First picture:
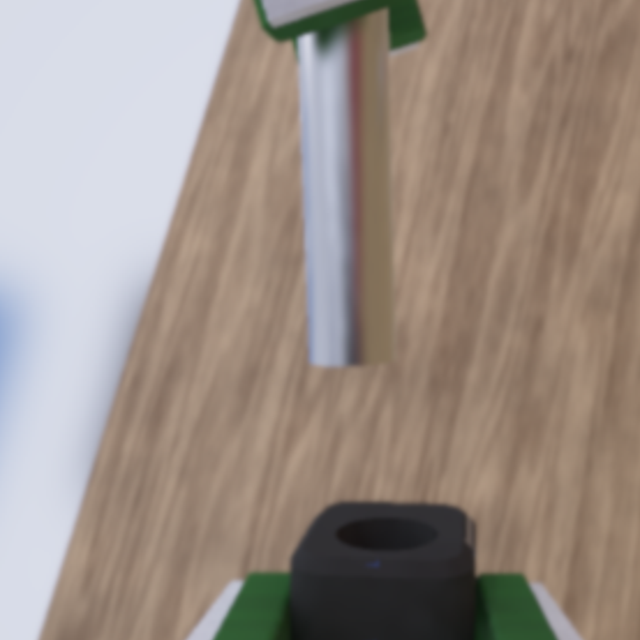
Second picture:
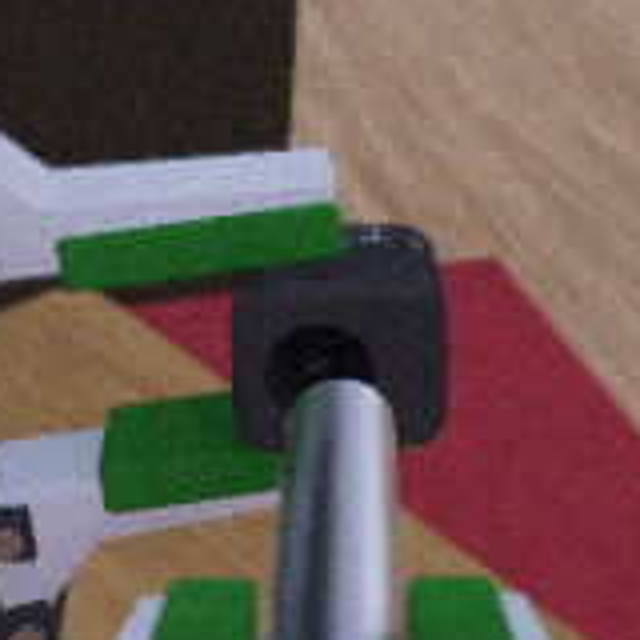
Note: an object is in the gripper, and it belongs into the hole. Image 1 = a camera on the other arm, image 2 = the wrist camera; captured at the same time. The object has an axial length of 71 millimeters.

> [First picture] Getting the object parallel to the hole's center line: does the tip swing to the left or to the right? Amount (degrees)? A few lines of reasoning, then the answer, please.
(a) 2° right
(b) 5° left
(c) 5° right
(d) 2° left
Tip at [353, 360]
30 mm back along its center line: [346, 126]
If it were straight, that would be at [353, 126]
The difference has a component of 7.3 px to the left
At about 7.87 px/mm, that's 7.3 / 7.87 = 0.9 mm
Its tail end leans asin(0.9 / 30) = 2° that way, so its tip points to the right
Final answer: d
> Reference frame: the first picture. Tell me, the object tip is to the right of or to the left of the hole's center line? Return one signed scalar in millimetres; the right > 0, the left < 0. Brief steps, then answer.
Tip at [353, 360], hole at [386, 533]
Gap along the axis ≈ 22.3 mm
Pushed straight in, it lands at [353, 526]
Its miss has a component of 33.5 px to the left
Scale that way ≈ 7.59 px/mm
Offset = 33.5 / 7.59 = 4.4 mm
Final answer: -4.4
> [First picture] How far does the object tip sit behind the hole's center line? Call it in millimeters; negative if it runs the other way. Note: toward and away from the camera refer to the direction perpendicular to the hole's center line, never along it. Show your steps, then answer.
The first picture: tip at [353, 360], hole at [386, 533]
The second picture: tip at [340, 429], hole at [319, 374]
Let g be the gap along the axis, d the offset away from the first picture's camera, and s the offset to the right in the first picture
s ≈ -4.4 mm
In the first picture it looks 22.1 mm out along the axis: 0.95 g + 0.32 d + 0.01 s = 22.1
In the second picture it looks 2.3 mm across the axis (right is positive): 0.99 d + 0.16 s = 2.3
Solving: g = 22.3 mm, d = 3.0 mm
Final answer: 3.0
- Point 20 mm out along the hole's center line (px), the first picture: [387, 381]
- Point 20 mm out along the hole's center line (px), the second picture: [318, 458]
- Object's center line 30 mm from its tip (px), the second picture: [337, 592]
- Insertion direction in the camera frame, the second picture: [-0.02, -0.29, 0.96]
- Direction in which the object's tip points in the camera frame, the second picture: [0.00, -0.26, 0.97]
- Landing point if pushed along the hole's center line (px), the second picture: [339, 338]
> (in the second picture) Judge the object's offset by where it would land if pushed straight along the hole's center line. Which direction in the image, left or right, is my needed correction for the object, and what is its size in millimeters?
Left, 2.3 mm
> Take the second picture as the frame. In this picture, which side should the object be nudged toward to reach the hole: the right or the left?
It should be nudged toward the left.
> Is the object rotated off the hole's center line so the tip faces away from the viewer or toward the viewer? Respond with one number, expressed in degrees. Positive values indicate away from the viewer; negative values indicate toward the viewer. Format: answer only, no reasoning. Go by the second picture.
2
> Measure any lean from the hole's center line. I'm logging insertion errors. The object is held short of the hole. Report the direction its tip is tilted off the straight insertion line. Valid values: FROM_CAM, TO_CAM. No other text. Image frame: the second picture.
FROM_CAM
